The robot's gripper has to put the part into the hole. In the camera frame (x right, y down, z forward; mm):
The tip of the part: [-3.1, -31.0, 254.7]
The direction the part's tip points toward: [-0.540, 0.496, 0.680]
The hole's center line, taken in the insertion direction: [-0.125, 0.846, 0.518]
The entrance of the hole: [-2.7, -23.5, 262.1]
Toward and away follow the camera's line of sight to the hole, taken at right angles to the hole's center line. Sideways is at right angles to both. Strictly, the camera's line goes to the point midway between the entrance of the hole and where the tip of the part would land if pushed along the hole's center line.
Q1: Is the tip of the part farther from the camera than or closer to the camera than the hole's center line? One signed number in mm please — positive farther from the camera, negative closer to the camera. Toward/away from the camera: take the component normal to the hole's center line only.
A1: -2.5
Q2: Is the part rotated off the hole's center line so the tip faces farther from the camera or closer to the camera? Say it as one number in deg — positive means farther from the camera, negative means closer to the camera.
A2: 20
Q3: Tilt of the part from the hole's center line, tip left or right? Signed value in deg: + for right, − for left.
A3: -27
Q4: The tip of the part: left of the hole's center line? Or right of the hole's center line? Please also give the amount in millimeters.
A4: 1.5 mm left
